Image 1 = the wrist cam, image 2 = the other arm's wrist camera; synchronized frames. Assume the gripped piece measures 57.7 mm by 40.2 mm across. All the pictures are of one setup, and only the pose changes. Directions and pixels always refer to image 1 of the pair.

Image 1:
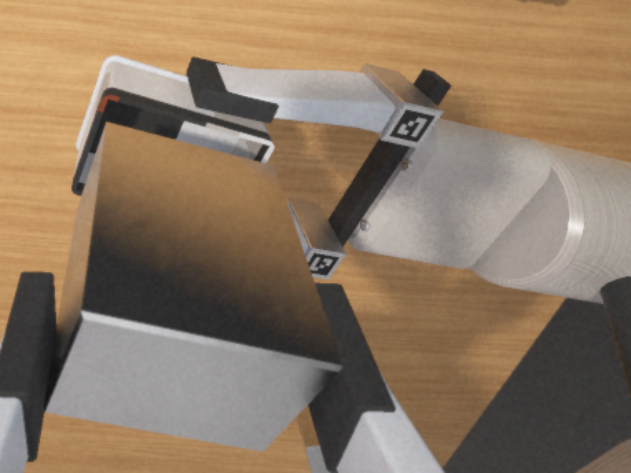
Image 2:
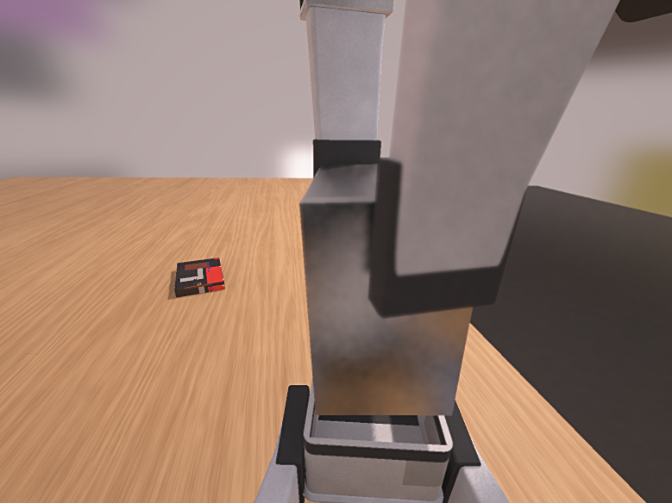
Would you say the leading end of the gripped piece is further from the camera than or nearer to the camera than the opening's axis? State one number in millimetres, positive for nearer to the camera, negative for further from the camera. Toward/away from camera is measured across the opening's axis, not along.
0.2

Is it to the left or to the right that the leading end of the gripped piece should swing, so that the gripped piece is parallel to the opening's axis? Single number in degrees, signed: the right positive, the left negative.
-1.0

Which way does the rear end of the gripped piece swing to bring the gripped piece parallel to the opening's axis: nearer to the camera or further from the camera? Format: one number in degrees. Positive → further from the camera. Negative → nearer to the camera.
-2.3

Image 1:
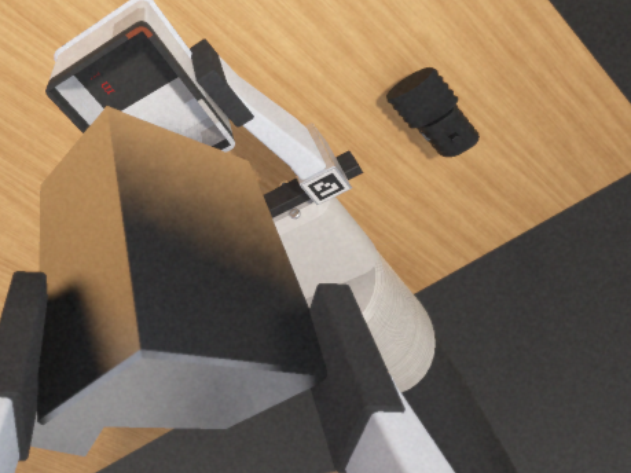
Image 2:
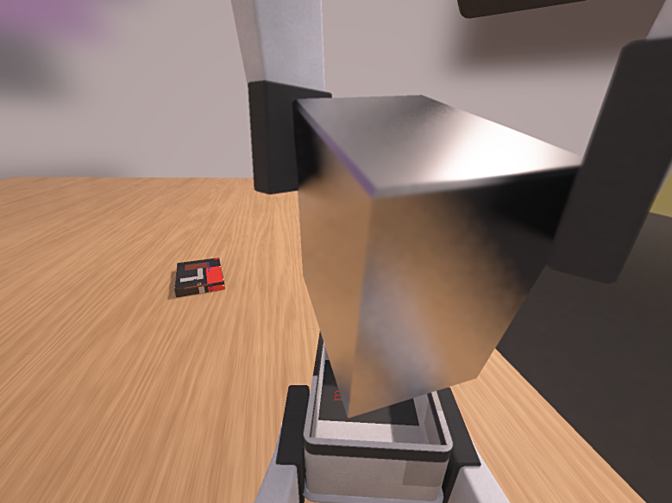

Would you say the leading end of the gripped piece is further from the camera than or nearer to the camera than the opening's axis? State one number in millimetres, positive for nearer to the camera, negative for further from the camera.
-3.1

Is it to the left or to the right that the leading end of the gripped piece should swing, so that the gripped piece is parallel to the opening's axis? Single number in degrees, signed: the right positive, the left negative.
9.3

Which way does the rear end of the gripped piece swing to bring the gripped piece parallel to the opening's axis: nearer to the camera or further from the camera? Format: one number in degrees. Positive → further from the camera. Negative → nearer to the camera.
-11.3

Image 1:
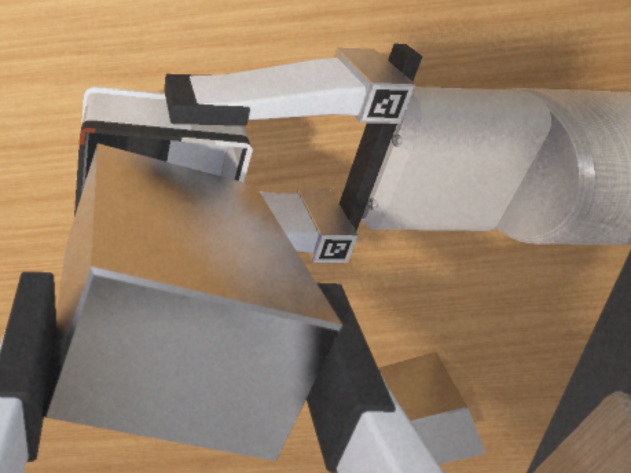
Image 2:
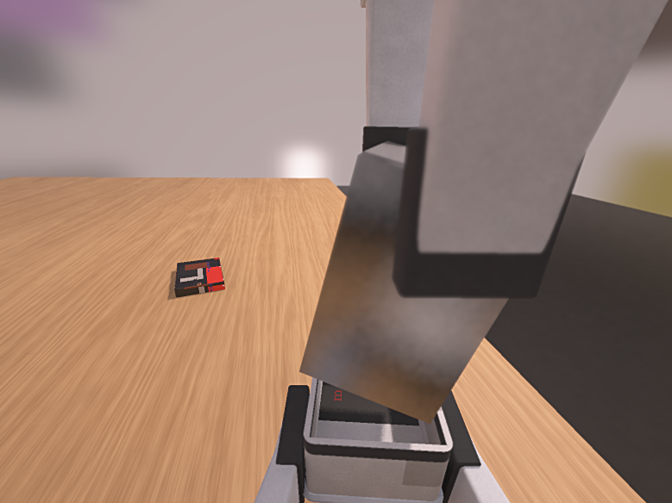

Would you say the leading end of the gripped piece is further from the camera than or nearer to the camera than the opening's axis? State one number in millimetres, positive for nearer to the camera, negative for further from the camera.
0.1

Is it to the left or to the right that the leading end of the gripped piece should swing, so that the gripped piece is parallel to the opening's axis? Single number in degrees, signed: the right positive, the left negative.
4.6

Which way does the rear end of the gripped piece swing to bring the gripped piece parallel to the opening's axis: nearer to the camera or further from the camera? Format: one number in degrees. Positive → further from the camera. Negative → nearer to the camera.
12.6
